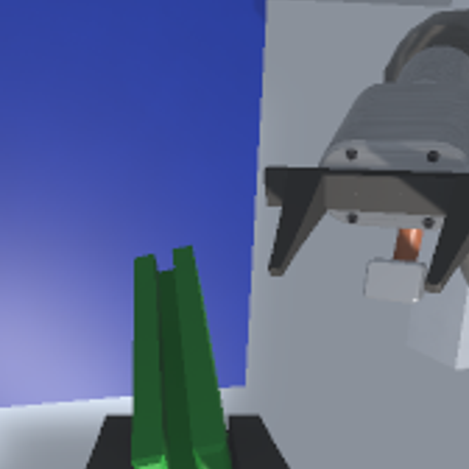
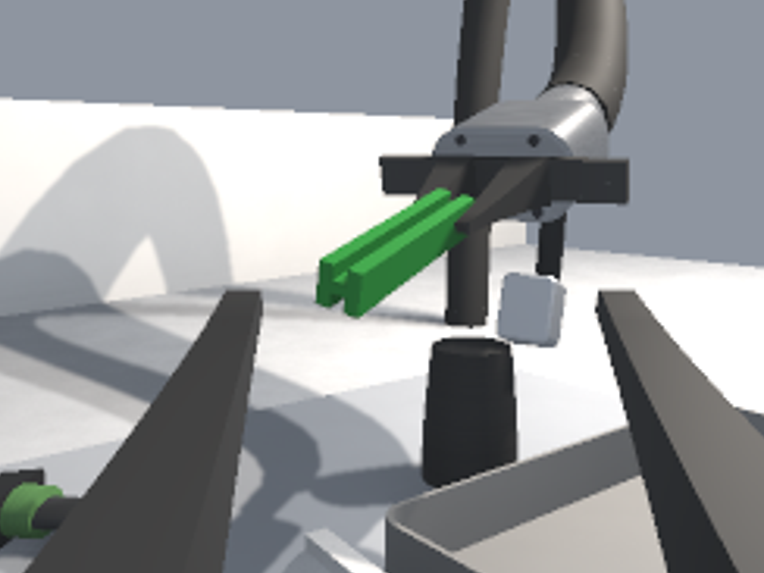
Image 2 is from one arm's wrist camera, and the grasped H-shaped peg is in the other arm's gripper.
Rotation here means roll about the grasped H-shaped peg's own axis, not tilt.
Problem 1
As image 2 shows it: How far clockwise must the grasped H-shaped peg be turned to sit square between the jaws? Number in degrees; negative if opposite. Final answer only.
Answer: -14
